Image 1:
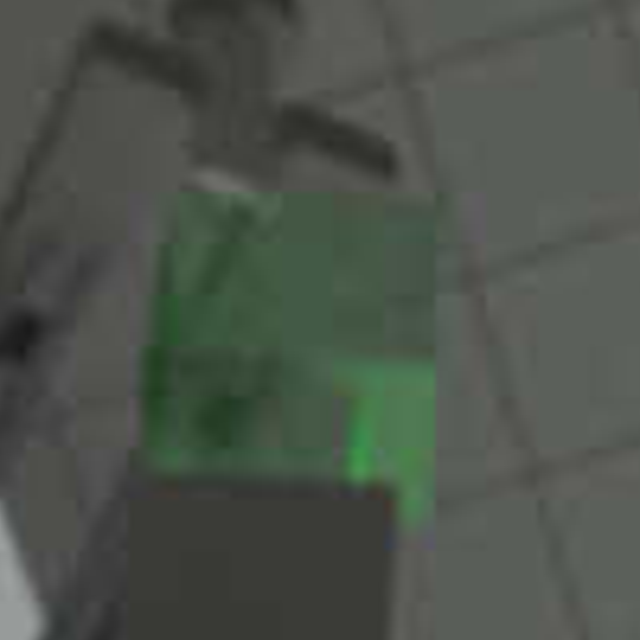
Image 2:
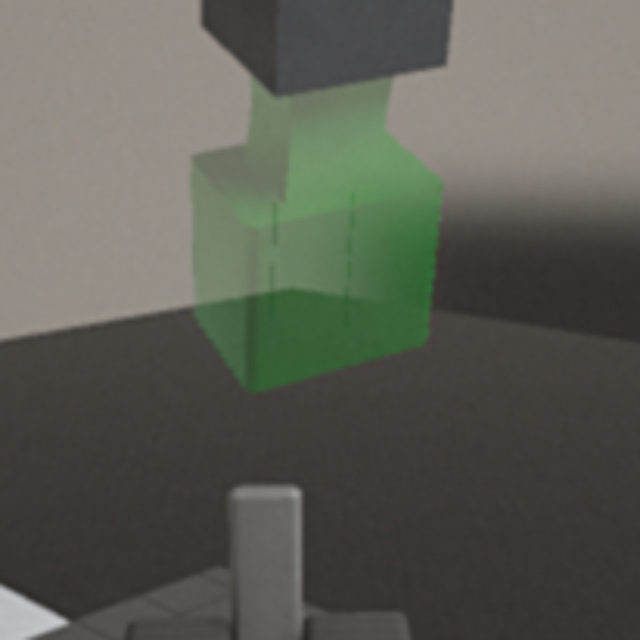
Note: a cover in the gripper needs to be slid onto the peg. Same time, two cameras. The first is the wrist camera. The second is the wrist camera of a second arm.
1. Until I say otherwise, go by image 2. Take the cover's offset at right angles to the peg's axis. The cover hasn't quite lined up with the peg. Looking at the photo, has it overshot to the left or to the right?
It has overshot to the right.

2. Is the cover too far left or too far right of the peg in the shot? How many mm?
Right, 4.5 mm

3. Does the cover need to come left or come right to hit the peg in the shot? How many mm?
Left, 4.5 mm

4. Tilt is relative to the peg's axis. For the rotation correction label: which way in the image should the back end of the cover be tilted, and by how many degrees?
Left, 2°

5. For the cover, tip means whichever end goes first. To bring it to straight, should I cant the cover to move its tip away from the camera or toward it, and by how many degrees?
Tip toward the camera, 18°

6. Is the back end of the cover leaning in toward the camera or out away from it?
toward

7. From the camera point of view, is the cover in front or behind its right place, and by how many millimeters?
Behind, 1.3 mm

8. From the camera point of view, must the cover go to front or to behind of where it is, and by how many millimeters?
To front, 1.3 mm

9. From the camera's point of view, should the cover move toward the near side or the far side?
Toward the near side.

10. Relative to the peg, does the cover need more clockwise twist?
Yes.
